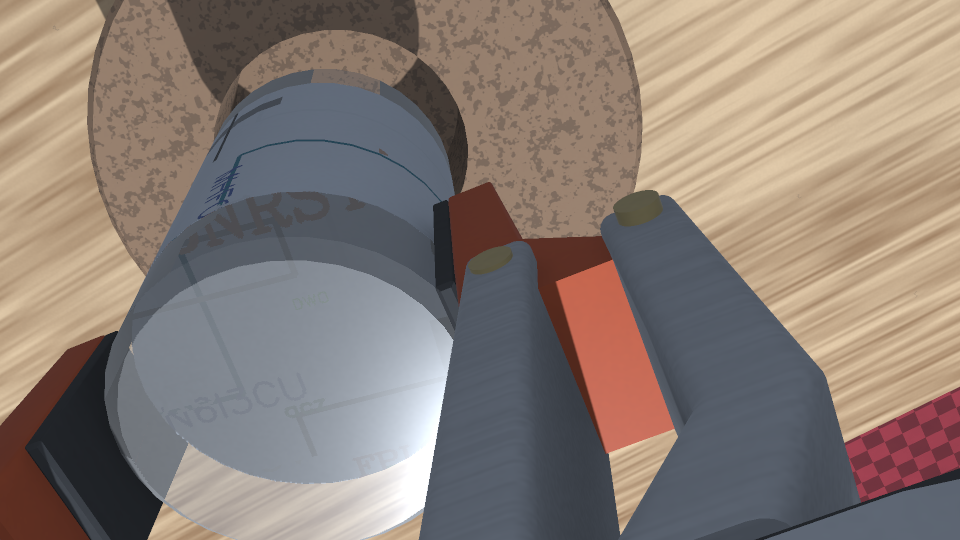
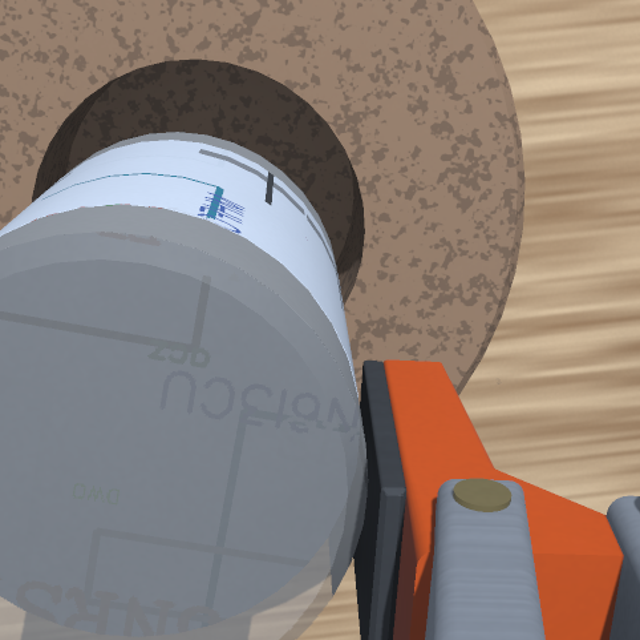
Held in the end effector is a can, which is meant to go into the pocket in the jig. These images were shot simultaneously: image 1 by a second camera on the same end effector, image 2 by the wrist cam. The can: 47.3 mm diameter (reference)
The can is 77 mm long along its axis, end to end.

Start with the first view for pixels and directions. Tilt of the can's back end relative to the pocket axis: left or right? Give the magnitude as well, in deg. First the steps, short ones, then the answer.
Leading end at (332, 184)
50 mm back along its center line: (315, 307)
If it were straight, that would be at (313, 309)
The difference has a component of 1.1 px right
At about 6.76 px/mm, that's 1.1 / 6.76 = 0.2 mm
Its back end leans asin(0.2 / 50) = 0° that way
So: 0°
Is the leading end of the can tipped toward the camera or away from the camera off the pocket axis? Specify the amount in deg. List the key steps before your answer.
If it were straight, the can would be seen about 22° from end-on
It's seen about 22° from end-on
Its back end leans 22 - 22 = 0°
So: 0°
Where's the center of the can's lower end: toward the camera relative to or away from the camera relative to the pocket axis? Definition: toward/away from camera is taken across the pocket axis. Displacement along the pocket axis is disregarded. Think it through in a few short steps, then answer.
Leading end at (332, 184), pocket at (342, 156)
Gap along the axis ≈ 26.0 mm
Pushed straight in, it lands at (338, 140)
Its miss has a component of 15.7 px toward the camera
Scale that way ≈ 4.2 px/mm
Offset = 15.7 / 4.2 = 3.7 mm
So: toward
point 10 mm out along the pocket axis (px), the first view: (340, 172)
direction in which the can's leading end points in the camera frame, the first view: [-0.09, -0.46, 0.89]
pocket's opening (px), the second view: (199, 230)
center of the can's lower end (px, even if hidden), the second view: (182, 288)
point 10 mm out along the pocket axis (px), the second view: (195, 241)
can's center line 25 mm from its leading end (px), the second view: (166, 333)
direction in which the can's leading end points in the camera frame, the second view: [-0.06, -0.30, 0.95]
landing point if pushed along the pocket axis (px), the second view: (194, 252)
